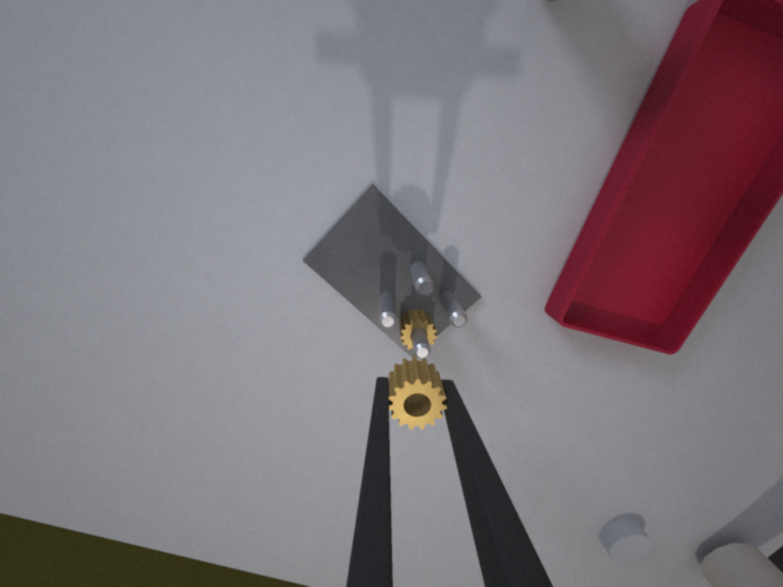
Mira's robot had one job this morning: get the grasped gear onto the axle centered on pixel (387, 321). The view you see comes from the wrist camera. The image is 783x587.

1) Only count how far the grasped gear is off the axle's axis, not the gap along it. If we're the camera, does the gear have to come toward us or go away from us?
toward us

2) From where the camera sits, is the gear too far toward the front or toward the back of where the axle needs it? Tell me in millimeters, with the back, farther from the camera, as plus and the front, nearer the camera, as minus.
+14.2 mm

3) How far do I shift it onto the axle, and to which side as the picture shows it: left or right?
11.5 mm to the left

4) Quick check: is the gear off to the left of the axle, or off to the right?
It's off to the right.
